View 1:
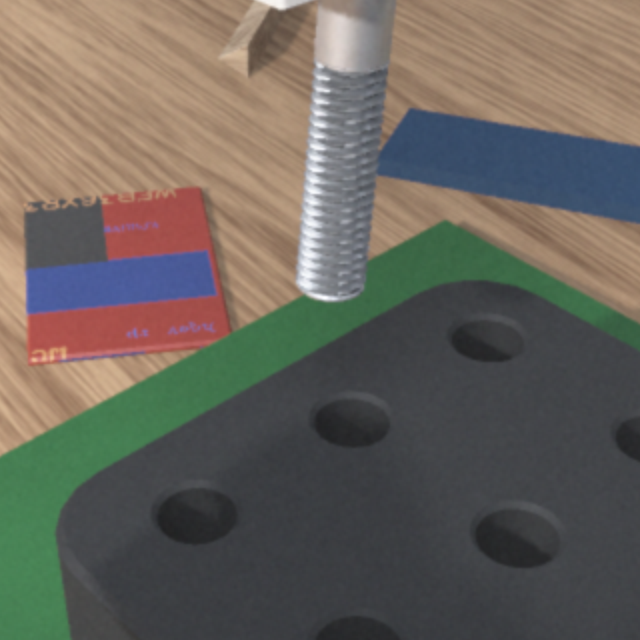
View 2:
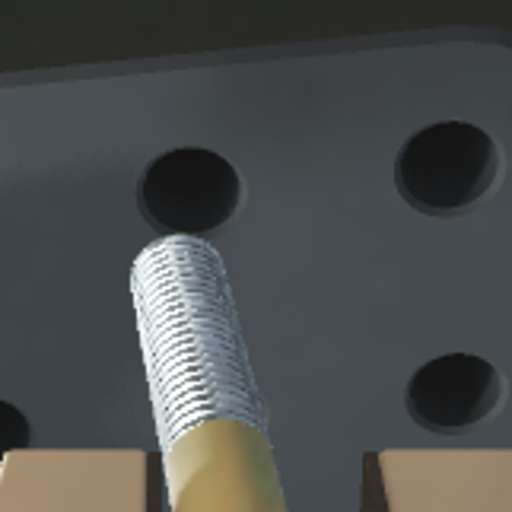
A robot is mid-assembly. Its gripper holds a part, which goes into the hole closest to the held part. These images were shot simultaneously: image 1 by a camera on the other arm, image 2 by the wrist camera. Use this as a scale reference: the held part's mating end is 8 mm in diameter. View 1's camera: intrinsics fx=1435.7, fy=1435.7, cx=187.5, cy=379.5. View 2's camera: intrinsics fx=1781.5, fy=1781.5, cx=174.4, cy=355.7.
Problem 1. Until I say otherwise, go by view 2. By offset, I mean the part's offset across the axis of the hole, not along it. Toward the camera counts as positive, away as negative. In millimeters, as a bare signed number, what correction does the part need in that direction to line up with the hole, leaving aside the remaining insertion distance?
-3
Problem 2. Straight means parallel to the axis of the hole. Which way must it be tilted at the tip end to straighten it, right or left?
right
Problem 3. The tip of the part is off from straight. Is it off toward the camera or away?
away
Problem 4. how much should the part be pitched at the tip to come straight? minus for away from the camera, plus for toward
+2°
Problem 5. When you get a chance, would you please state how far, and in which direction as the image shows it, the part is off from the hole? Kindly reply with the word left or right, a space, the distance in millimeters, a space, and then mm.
left 1 mm
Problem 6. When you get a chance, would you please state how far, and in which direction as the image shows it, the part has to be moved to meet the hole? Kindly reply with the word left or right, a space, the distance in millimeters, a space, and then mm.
right 1 mm
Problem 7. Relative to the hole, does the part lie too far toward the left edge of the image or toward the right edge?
It lies too far toward the left edge.
